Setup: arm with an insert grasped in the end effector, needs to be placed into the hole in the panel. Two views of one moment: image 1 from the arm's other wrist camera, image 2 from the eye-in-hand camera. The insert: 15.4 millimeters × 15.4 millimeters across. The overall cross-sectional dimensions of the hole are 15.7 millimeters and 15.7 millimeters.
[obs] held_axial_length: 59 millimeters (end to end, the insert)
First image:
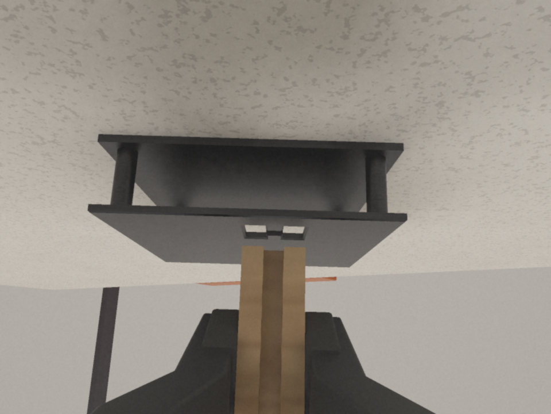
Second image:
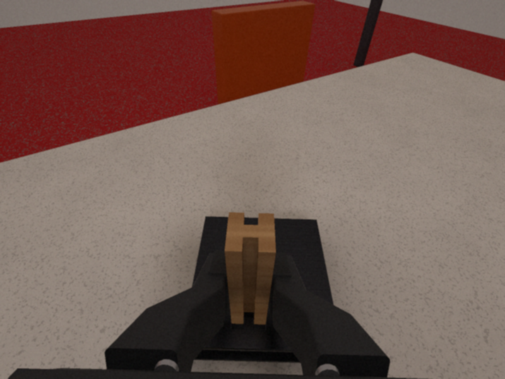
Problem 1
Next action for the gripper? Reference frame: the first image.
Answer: It's lined up and straight, so push it straight in.
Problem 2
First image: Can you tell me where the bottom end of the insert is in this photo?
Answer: (273, 252)
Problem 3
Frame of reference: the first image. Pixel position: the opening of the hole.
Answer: (274, 233)
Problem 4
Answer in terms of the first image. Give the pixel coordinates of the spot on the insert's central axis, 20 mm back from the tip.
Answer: (271, 332)
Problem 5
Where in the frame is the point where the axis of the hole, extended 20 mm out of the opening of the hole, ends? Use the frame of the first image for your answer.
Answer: (272, 311)
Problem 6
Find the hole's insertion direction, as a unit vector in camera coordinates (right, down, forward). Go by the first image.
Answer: [0.03, -0.96, 0.27]
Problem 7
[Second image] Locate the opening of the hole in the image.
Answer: (248, 311)
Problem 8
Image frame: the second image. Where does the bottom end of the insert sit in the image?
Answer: (249, 306)
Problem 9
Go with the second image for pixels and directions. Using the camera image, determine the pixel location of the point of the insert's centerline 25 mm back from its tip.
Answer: (249, 281)
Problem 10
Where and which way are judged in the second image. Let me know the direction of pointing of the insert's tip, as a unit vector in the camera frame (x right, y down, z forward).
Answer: [-0.02, 0.72, 0.70]
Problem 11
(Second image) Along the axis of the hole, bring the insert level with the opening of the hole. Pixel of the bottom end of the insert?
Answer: (248, 311)
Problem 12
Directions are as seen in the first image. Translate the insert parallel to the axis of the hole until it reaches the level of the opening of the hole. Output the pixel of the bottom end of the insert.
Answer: (274, 233)
